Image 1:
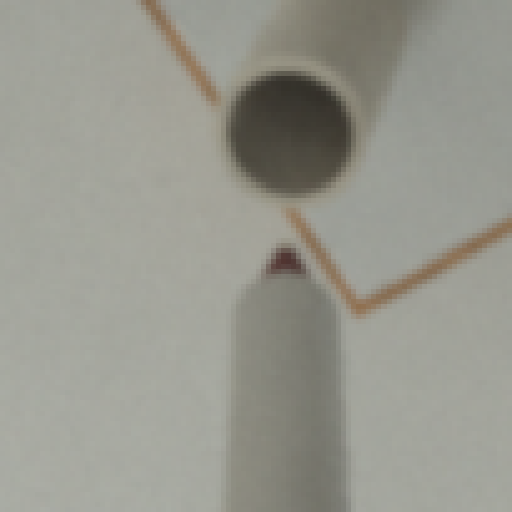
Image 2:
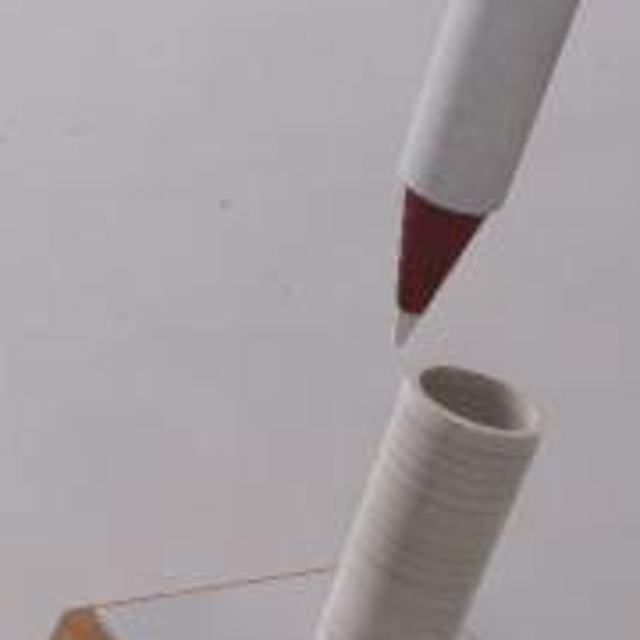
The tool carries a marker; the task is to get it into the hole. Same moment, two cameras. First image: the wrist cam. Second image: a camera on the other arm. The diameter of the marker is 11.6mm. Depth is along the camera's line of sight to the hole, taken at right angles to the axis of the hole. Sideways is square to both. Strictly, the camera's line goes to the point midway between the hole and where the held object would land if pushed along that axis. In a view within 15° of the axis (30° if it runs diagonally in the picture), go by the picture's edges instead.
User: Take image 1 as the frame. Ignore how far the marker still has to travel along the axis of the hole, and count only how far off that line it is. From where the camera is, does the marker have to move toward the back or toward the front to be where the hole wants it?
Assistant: front
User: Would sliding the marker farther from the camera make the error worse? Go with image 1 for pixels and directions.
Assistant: Yes
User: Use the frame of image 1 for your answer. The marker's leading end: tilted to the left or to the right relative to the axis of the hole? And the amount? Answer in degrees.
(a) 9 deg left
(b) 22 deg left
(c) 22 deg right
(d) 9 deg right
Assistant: a
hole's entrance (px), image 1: x=290, y=134
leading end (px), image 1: x=286, y=242
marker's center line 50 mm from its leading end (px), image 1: x=286, y=468
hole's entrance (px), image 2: x=477, y=397
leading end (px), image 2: x=397, y=343
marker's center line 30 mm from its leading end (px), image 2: x=482, y=94
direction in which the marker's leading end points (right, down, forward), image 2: [-0.28, 0.68, 0.67]
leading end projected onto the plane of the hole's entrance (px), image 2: x=387, y=373
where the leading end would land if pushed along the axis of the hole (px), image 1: x=291, y=229
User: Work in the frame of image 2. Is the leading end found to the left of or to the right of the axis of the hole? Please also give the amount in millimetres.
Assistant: left, 11.0 mm
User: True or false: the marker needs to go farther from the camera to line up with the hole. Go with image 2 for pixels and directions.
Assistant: True
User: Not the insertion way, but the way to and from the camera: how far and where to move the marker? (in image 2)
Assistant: 2.7 mm farther from the camera
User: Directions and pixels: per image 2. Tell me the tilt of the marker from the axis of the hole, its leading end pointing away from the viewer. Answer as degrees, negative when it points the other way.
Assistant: 10
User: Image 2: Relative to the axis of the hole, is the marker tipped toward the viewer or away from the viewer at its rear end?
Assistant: toward
